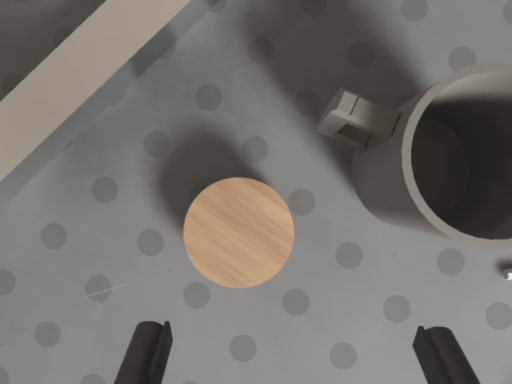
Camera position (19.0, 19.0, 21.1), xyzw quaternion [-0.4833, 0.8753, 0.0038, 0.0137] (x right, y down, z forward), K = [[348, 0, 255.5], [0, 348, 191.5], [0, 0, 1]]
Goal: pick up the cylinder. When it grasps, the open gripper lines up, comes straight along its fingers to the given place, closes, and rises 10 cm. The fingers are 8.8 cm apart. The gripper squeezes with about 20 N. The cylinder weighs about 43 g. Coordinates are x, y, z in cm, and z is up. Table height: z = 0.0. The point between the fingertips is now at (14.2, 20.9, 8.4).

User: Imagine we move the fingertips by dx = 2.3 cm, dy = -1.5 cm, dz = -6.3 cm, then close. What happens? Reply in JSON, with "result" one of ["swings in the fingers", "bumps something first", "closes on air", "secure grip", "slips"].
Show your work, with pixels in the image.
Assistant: Open fingertips: (203, 236) and (365, 237)
Their height above the table: 2.1 cm
Way in: a finger hits the cylinder at (201, 253).
Answer: {"result": "bumps something first"}
